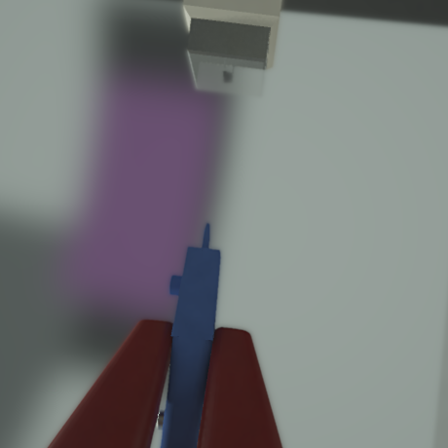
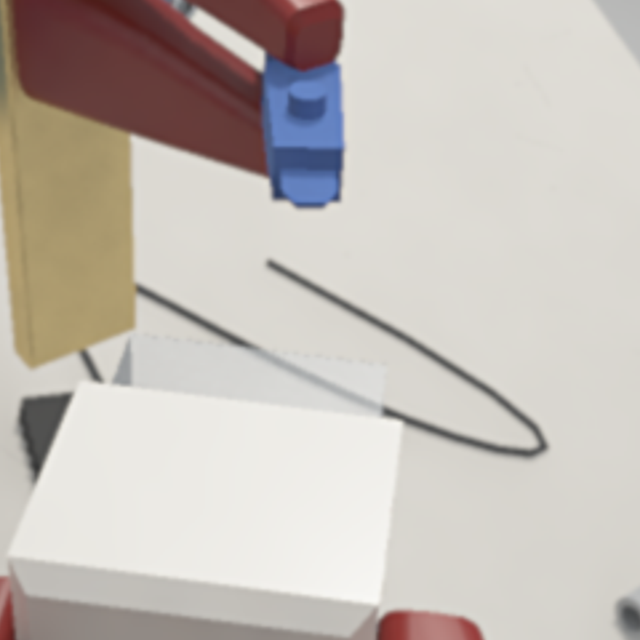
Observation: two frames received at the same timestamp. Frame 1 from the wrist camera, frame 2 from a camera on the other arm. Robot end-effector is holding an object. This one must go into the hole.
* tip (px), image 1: (208, 224)
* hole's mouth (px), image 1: (227, 77)
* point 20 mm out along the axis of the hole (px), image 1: (214, 180)
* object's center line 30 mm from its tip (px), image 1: (185, 397)
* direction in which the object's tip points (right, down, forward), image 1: [0.10, -0.95, 0.29]
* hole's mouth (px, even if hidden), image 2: (256, 419)
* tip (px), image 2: (310, 206)
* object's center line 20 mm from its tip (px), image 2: (301, 96)
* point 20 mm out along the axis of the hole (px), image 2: (297, 259)
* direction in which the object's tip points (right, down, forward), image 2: [0.08, 0.58, -0.81]
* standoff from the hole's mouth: 28.2 mm
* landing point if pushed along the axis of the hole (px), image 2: (256, 420)
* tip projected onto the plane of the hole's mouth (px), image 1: (227, 77)
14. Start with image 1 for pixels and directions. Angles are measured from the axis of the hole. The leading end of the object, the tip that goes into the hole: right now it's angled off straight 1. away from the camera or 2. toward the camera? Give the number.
1
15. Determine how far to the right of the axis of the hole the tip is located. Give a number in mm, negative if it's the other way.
0.0
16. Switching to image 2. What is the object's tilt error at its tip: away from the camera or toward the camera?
The tip is off by 2° toward the camera.
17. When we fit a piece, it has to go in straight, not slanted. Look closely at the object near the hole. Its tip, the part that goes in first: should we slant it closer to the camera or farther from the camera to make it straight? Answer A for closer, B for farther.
B
